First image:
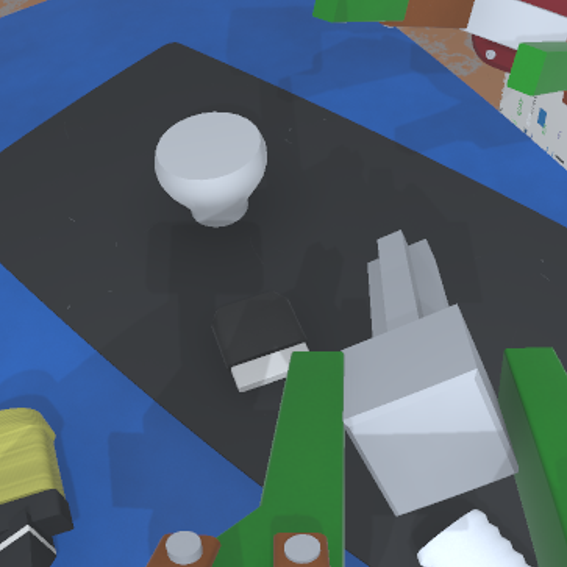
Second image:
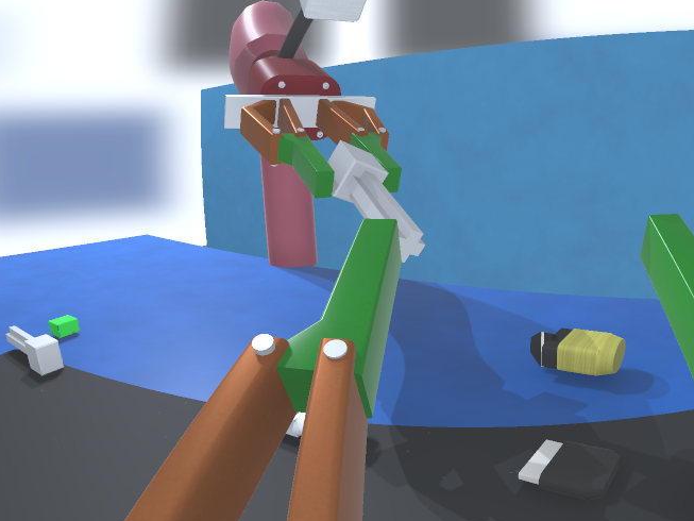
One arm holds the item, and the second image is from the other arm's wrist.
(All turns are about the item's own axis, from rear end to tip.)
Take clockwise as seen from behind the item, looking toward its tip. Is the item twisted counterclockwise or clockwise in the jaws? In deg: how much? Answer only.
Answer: Counterclockwise, 24°

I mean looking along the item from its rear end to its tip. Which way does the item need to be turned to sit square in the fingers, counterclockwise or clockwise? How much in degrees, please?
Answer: Clockwise, 24°

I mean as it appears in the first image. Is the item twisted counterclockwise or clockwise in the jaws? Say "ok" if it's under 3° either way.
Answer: Counterclockwise

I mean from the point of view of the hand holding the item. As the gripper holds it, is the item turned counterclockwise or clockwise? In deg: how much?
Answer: Counterclockwise, 24°

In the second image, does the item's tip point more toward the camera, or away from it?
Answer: Toward
